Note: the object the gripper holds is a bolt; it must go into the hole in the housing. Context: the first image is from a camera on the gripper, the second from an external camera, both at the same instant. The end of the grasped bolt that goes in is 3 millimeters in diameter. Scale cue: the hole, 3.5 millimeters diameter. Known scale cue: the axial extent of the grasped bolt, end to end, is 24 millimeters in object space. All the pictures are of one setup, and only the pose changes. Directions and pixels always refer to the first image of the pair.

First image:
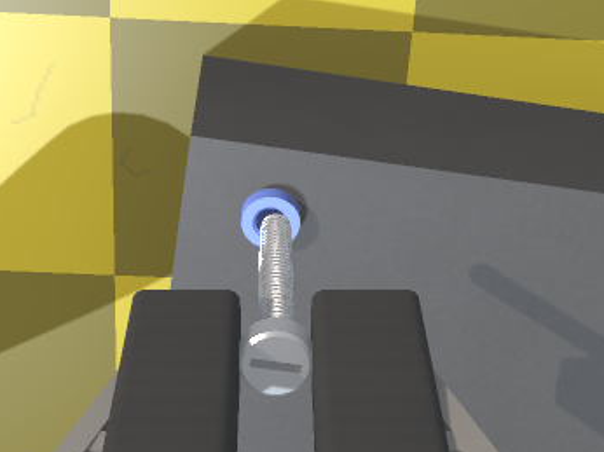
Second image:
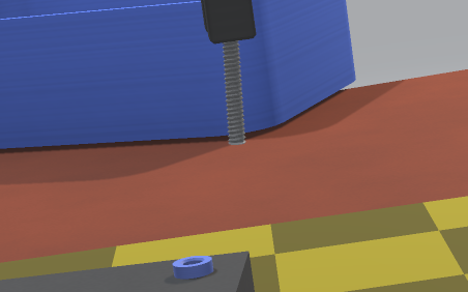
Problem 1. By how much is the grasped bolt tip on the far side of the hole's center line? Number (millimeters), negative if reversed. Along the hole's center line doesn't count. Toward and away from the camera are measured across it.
-10.2

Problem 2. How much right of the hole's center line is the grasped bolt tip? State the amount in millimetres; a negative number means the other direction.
0.6

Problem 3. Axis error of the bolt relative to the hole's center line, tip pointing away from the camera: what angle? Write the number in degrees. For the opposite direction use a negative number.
4
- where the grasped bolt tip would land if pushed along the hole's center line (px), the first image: (275, 141)
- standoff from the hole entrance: 18.9 mm

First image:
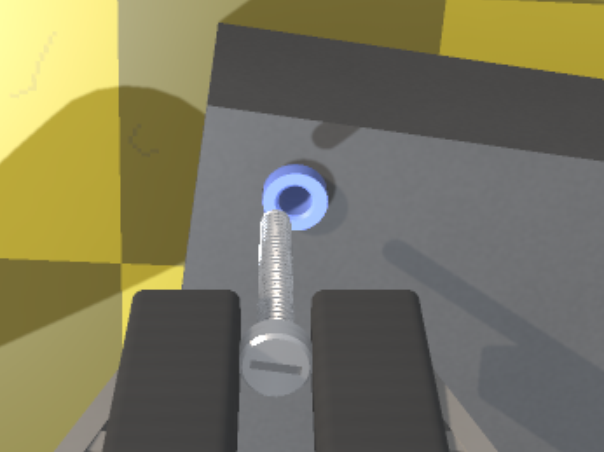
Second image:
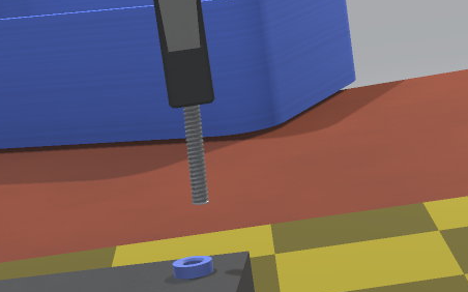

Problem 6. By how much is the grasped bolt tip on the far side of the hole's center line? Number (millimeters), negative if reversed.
-2.9

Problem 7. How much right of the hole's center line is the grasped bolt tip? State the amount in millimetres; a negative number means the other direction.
-1.9

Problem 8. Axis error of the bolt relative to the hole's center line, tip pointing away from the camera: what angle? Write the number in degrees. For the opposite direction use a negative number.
3
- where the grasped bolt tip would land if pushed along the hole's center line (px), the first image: (275, 178)
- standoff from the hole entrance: 9.2 mm

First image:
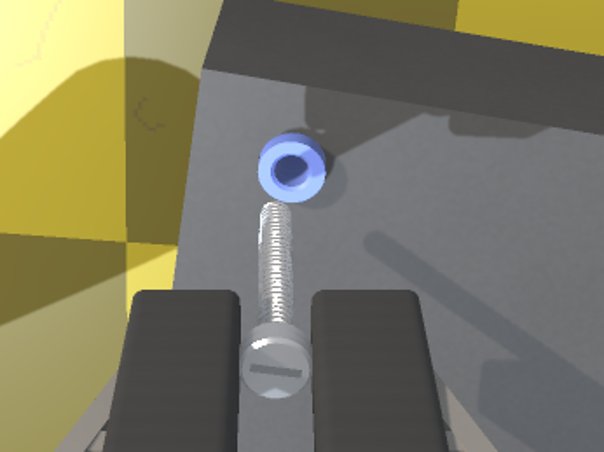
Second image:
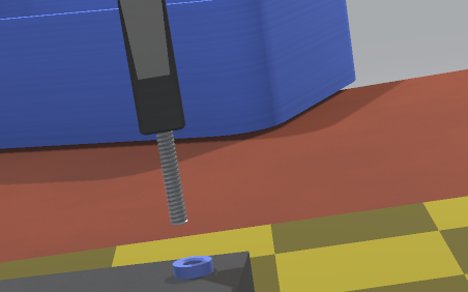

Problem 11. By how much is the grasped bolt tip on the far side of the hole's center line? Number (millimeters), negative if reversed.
1.3

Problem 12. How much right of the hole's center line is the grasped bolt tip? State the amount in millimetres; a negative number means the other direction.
-1.1

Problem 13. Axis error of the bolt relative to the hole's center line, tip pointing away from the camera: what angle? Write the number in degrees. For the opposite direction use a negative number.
-1
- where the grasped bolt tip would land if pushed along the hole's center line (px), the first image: (279, 182)
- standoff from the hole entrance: 6.6 mm

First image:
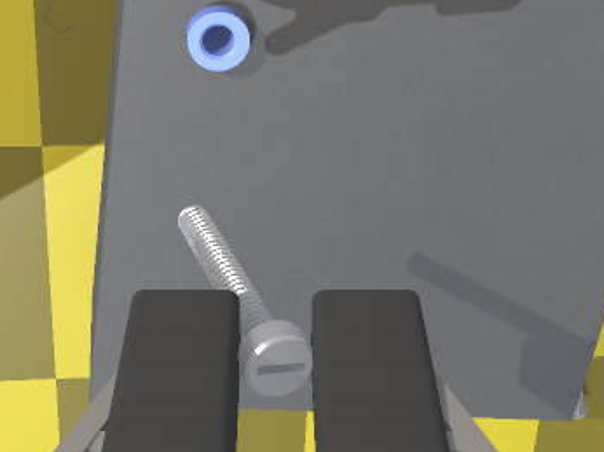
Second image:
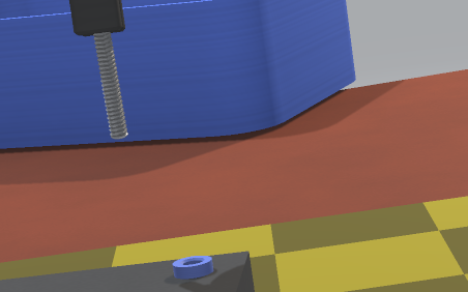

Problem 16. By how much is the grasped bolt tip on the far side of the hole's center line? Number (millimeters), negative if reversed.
8.3

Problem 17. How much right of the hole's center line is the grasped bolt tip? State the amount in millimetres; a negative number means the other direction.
-5.6

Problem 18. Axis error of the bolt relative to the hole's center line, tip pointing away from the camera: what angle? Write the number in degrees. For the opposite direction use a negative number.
-2
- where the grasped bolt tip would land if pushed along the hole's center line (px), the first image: (180, 120)
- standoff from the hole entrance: 22.1 mm
